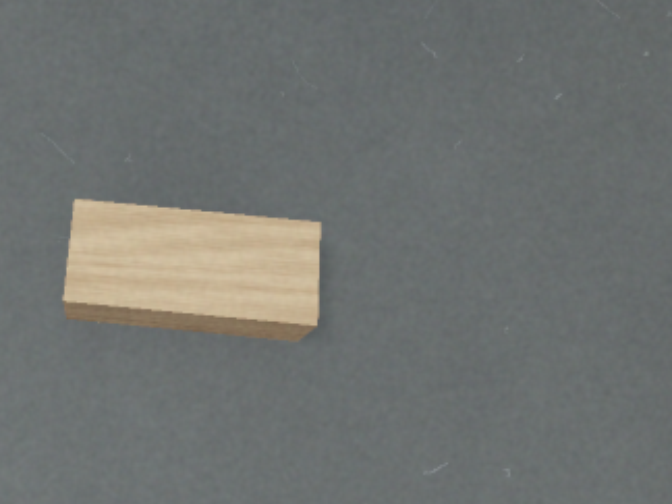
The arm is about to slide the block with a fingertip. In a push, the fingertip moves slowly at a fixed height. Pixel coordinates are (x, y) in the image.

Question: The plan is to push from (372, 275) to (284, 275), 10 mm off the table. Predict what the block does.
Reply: It slides along with almost no turn.
